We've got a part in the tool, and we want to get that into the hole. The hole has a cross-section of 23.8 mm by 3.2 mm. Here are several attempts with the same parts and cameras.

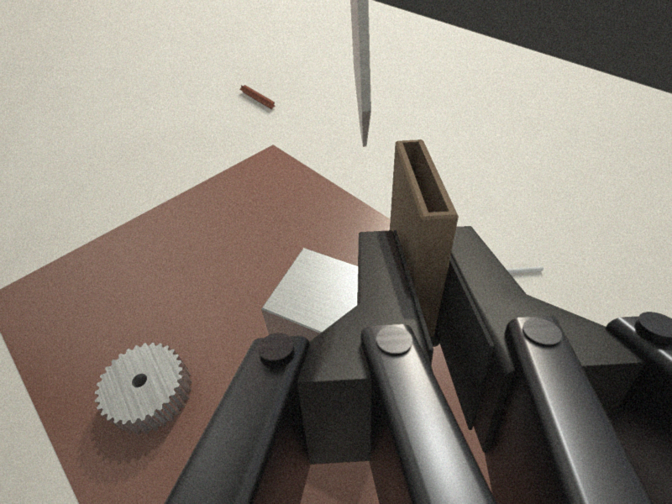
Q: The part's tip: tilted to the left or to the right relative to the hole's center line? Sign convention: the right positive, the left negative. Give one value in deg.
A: 3
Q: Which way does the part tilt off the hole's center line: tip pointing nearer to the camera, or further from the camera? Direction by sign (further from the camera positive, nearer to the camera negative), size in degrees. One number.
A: -2
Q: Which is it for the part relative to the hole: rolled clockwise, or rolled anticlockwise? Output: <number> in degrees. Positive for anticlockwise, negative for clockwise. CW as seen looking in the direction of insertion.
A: -1
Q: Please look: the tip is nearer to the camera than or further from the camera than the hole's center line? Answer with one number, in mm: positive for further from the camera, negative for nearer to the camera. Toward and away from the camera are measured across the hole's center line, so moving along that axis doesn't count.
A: -3.5
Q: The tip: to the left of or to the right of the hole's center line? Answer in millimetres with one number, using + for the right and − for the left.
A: -10.2

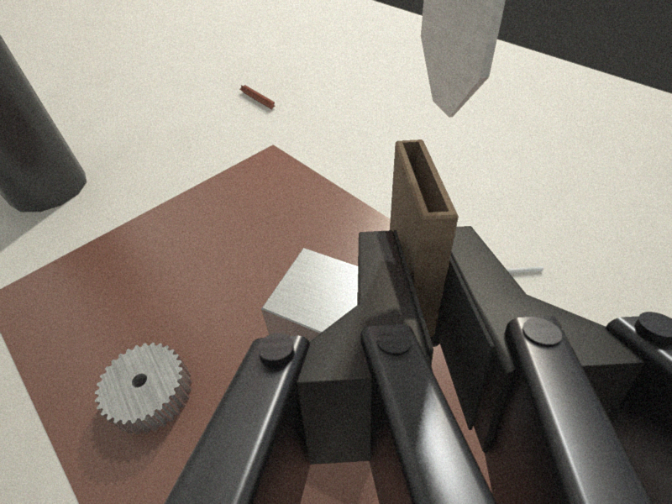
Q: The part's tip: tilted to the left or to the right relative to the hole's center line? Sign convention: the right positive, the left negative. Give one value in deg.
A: 0
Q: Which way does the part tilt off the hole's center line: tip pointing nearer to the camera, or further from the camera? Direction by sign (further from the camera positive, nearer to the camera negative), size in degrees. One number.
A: 0
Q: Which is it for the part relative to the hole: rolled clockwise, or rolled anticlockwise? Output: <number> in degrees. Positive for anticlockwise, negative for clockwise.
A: 8
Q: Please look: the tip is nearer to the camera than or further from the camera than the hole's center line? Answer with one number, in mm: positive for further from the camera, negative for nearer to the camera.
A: 0.6
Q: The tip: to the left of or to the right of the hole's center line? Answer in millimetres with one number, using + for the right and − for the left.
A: 1.8

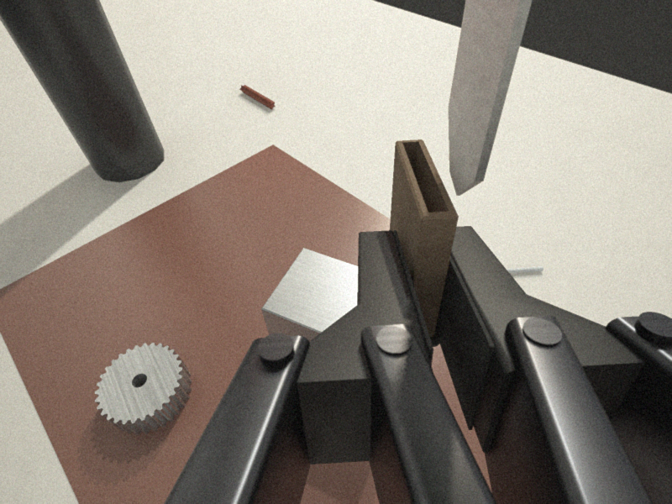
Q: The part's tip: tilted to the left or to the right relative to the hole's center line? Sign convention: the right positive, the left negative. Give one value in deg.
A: -1
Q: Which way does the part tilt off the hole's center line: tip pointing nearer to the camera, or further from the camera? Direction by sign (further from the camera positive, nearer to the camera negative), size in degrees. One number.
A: 4
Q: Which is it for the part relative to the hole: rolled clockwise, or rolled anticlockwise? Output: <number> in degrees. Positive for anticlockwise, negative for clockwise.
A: -5
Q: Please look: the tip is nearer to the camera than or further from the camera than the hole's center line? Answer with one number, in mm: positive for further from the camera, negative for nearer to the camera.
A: -3.0
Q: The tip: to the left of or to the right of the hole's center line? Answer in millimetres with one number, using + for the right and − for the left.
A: 5.5

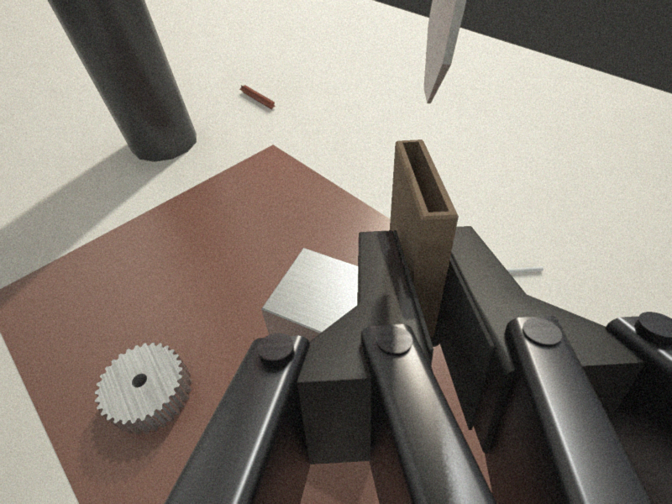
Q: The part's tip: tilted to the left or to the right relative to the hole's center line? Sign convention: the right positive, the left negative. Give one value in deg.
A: -5
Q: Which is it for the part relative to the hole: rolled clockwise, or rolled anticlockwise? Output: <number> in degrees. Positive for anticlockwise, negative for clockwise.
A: -7
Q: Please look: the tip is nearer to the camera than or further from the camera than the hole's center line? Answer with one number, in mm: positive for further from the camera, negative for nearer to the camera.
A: 4.4
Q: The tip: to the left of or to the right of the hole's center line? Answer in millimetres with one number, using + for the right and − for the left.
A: -0.8

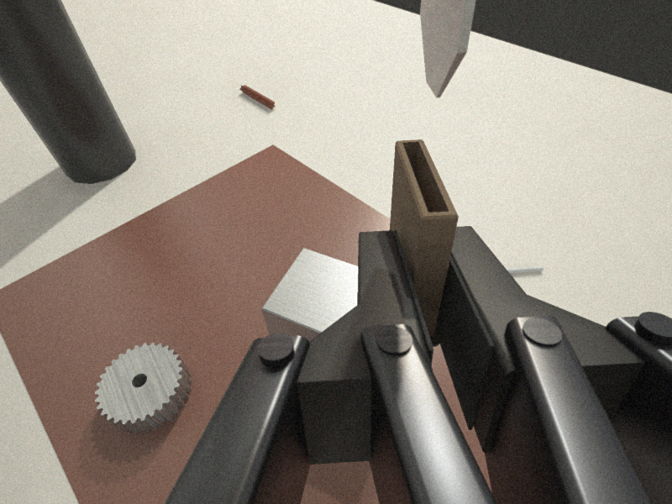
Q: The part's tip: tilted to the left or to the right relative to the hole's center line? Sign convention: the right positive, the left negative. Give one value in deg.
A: 0
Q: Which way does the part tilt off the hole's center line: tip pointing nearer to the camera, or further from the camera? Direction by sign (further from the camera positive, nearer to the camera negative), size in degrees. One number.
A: 0
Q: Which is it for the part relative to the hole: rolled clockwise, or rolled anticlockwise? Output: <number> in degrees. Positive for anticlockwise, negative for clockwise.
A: 0
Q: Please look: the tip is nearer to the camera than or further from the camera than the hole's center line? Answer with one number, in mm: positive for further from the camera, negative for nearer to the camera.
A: 0.0
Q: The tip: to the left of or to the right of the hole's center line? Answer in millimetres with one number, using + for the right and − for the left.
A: 0.0

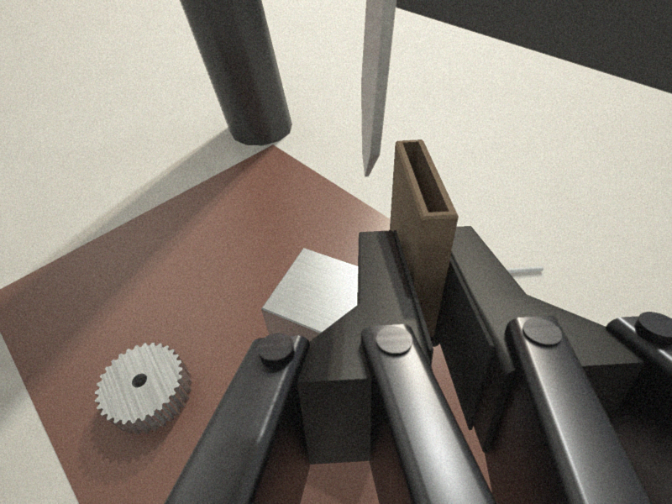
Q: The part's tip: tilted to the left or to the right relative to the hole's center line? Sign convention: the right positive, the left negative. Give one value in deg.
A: -4
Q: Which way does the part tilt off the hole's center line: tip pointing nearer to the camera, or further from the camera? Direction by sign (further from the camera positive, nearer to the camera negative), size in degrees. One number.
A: 2
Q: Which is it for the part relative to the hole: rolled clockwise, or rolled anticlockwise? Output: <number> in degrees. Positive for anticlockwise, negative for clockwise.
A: -2
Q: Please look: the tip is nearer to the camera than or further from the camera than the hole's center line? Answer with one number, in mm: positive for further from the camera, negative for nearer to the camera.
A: -8.7
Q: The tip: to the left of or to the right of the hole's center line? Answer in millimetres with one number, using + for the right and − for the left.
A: -9.4

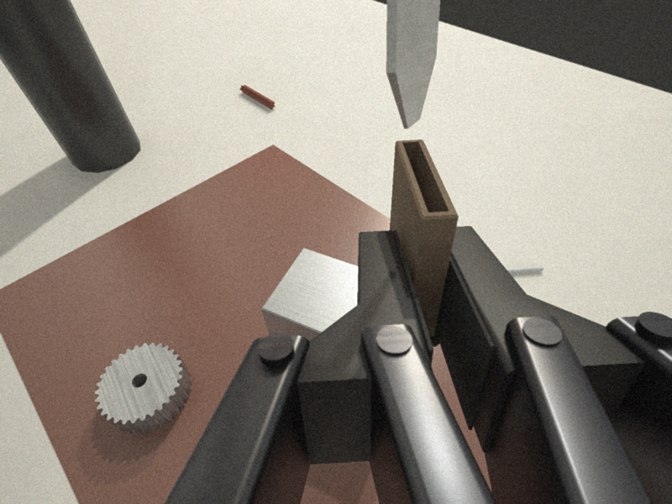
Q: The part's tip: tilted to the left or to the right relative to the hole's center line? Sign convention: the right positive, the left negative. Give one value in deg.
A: 3
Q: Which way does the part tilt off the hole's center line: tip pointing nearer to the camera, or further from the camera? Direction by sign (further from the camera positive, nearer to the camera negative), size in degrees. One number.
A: -11
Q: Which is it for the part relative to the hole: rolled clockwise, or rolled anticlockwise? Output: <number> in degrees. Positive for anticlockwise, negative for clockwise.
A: -26
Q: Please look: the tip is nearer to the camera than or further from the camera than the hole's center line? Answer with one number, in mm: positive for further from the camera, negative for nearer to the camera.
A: -5.8
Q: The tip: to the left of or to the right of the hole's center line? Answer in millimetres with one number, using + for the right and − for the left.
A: -2.4

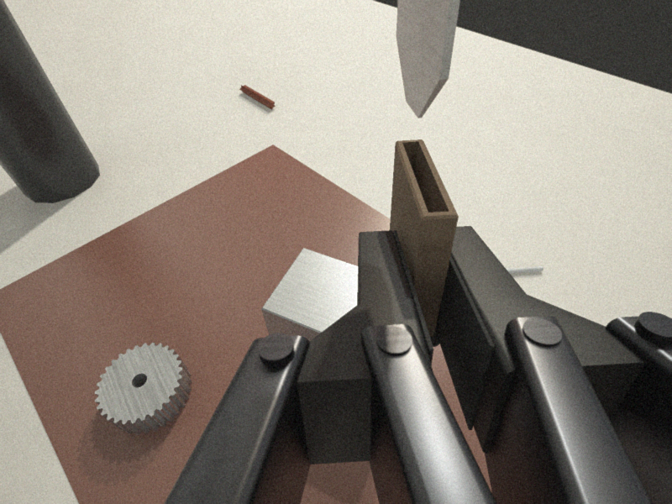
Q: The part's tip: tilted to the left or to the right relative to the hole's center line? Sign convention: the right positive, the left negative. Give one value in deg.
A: 0
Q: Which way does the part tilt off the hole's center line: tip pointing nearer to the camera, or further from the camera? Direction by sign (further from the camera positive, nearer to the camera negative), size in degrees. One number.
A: 0
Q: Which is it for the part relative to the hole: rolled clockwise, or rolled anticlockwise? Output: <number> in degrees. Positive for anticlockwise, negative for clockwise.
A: 5
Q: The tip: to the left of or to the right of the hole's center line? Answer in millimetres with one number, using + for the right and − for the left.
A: -2.6
